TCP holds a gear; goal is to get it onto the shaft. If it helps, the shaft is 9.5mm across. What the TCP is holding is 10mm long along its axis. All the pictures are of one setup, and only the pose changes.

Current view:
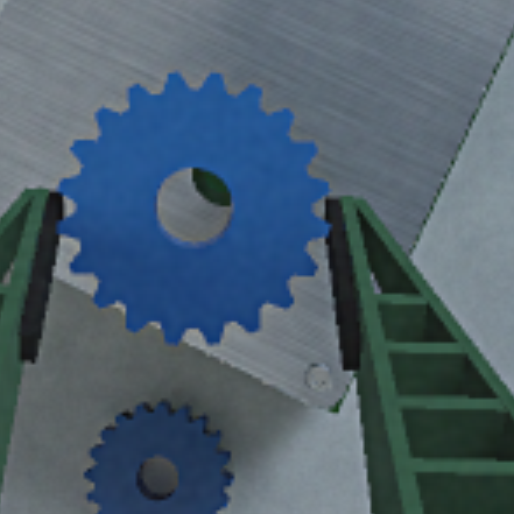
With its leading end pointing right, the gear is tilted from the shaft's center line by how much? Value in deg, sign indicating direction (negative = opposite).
-8.5

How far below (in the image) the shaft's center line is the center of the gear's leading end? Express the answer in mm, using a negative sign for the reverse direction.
3.7

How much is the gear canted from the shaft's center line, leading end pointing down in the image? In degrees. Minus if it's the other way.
0.1

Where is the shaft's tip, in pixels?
(222, 173)

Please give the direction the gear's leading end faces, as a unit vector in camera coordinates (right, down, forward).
[-0.02, 0.06, 1.00]

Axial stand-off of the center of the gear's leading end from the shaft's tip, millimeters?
Can't tell exactly from nearly end-on: probably 2 to 21 mm. A side view would settle it.

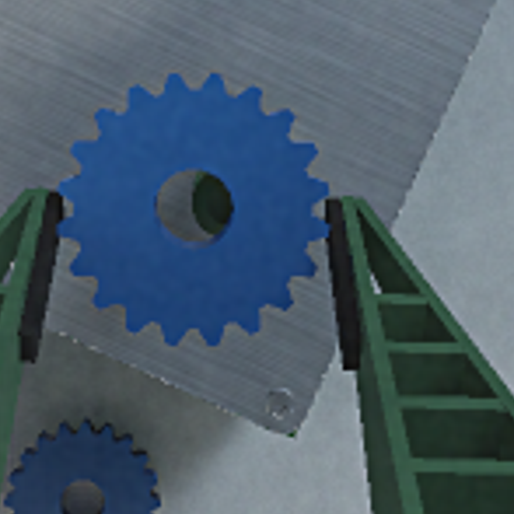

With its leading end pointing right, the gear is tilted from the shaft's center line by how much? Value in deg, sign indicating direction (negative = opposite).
0.0

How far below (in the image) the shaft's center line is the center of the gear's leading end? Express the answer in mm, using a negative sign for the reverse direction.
-0.1

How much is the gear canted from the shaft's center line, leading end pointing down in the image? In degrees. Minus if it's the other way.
0.0

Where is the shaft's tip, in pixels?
(227, 204)

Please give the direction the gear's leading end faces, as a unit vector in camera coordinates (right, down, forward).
[-0.01, 0.03, 1.00]

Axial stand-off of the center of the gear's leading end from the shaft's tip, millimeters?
Can't tell exactly from nearly end-on: probably 0 to 7 mm. A side view would settle it.

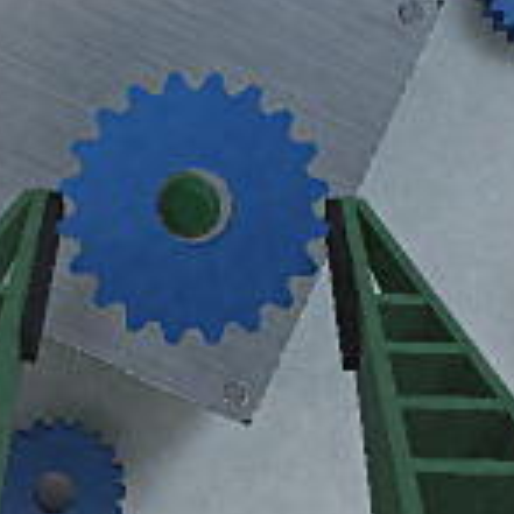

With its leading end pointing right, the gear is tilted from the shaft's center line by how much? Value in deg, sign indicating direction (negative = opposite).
1.3

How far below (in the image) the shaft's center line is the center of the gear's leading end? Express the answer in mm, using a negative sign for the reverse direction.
-1.8

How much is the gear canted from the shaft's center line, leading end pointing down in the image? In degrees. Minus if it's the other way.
0.0

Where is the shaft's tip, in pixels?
(190, 208)

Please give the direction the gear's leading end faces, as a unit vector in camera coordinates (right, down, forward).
[-0.02, 0.06, 1.00]

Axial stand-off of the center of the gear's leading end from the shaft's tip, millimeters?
Can't tell exactly from nearly end-on: probably 14 to 35 mm. A side view would settle it.

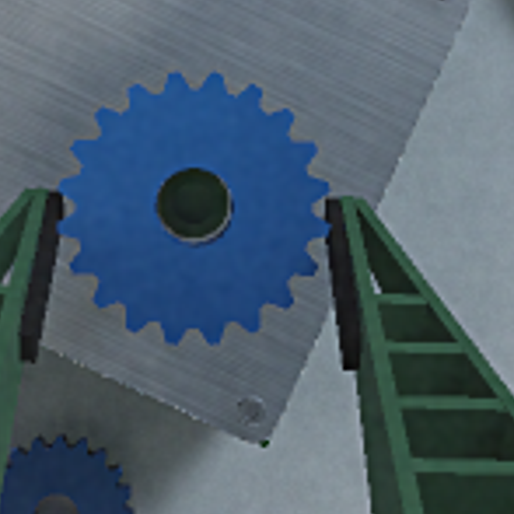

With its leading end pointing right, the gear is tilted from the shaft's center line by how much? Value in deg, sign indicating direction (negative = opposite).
-0.2

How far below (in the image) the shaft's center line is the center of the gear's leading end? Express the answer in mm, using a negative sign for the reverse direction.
0.1

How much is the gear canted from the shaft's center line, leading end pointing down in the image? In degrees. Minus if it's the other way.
0.0

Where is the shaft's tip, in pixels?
(193, 203)

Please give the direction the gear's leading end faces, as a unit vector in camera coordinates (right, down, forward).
[-0.02, 0.06, 1.00]

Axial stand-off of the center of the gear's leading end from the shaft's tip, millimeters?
Can't tell exactly from nearly end-on: probably 0 to 8 mm. A side view would settle it.

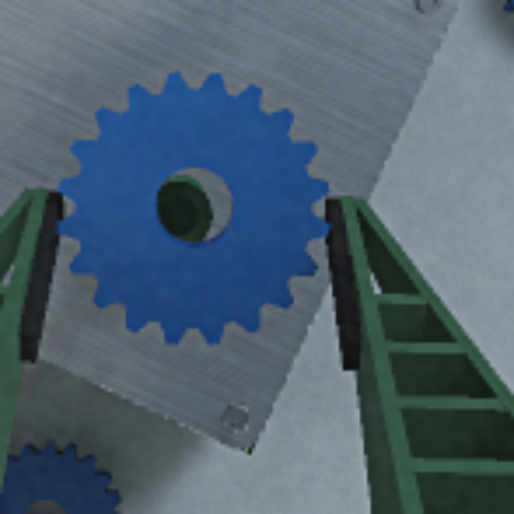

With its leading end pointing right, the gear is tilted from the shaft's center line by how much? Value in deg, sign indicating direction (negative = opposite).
0.3

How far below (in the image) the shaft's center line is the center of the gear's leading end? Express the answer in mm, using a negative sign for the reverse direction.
-1.9

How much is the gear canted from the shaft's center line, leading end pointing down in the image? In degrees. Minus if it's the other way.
-0.3

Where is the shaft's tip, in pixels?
(178, 216)

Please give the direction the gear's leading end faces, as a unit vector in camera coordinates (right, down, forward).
[-0.02, 0.06, 1.00]

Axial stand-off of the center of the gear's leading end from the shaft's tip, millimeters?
Can't tell exactly from nearly end-on: probably 0 to 13 mm. A side view would settle it.

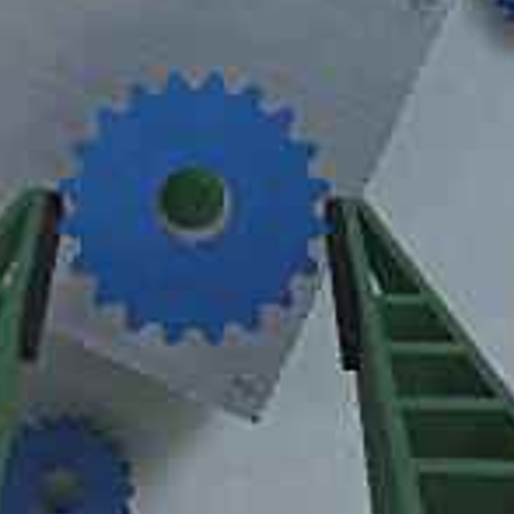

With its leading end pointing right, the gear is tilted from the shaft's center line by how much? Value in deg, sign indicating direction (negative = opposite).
0.2

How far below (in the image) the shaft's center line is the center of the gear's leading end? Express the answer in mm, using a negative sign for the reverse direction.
-0.1

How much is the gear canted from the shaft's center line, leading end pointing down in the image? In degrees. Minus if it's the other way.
0.4

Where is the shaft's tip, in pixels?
(193, 198)

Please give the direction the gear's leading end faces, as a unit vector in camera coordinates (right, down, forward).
[-0.02, 0.06, 1.00]

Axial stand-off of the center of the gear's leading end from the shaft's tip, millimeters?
Can't tell exactly from nearly end-on: probably 9 to 29 mm. A side view would settle it.
